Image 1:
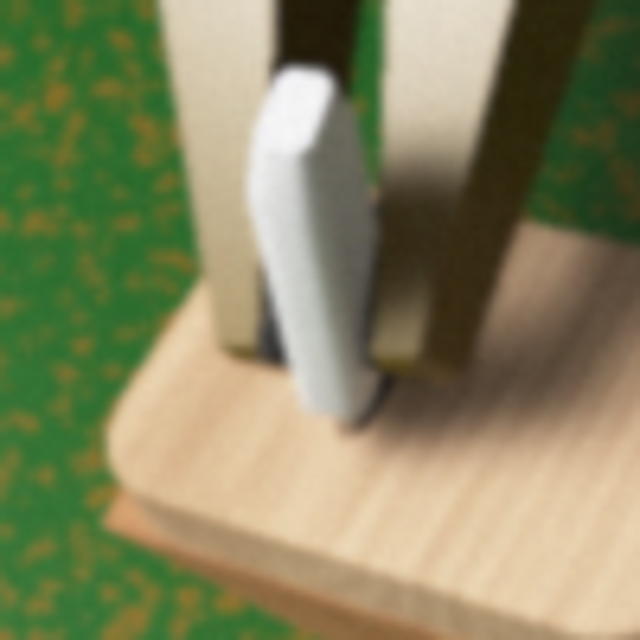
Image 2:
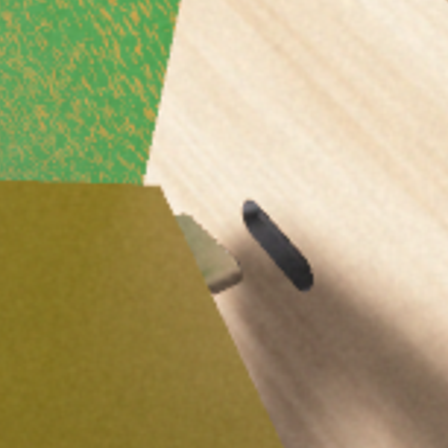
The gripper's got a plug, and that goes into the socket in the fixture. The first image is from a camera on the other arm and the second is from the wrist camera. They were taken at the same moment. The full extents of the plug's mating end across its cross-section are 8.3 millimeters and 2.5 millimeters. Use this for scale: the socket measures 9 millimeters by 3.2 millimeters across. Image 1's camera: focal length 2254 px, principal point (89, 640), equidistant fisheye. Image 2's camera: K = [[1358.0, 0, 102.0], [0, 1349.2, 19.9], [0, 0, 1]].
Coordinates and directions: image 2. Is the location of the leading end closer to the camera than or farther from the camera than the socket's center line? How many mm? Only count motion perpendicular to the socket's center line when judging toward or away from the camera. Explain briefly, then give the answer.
Image 2: leading end at (213, 245), socket at (276, 244)
Image 1: leading end at (356, 405), socket at (368, 401)
Let g be the gap along the axis, d the offset away from image 2's camera, and s the offset downward in image 2
s ≈ -1.4 mm
In image 2 it looks 4.4 mm out along the axis: 0.84 g + 0.53 d = 4.4
In image 1 it looks 0.2 mm out along the axis: 0.66 g - 0.75 d + 0.07 s = 0.2
Solving: g = 3.5 mm, d = 2.7 mm
So: farther, 2.7 mm
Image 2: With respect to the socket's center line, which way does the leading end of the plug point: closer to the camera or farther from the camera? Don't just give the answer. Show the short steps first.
If it were straight, the plug would be seen about 60° from end-on
It's seen about 69° from end-on
Its rear end leans 69 - 60 = 9° farther from the camera, so its leading end points closer to the camera
So: closer
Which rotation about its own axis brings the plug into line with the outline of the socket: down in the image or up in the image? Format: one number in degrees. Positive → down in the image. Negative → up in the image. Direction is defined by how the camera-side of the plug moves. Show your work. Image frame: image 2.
Across its leading end, its midline runs from (211, 232) to (215, 258)
Matched to the socket, that would run from (213, 234) to (213, 256)
So it's rolled about 12° up in the image
So: +12
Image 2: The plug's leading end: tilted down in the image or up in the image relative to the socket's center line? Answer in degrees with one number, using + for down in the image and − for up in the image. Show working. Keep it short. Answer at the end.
Leading end at (213, 245)
10 mm back along its center line: (97, 302)
If it were straight, that would be at (98, 284)
The difference has a component of 16.6 px down in the image
At about 14.08 px/mm, that's 16.6 / 14.08 = 1.2 mm
Its rear end leans asin(1.2 / 10) = 7° that way, so its leading end points up in the image
So: -7
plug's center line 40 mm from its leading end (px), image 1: (301, 146)
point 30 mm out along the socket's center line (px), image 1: (276, 205)
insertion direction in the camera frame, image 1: [0.37, 0.52, 0.77]
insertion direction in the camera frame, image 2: [0.86, -0.20, 0.47]
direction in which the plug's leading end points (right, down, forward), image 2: [0.87, -0.35, 0.36]
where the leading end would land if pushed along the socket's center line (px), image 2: (251, 232)
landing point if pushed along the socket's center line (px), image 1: (366, 426)
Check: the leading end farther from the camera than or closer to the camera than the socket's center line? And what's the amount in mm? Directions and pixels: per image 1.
closer, 2.8 mm
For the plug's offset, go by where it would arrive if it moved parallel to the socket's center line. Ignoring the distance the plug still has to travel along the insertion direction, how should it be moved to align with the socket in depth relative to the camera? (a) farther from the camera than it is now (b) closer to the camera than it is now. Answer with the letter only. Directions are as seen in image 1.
a
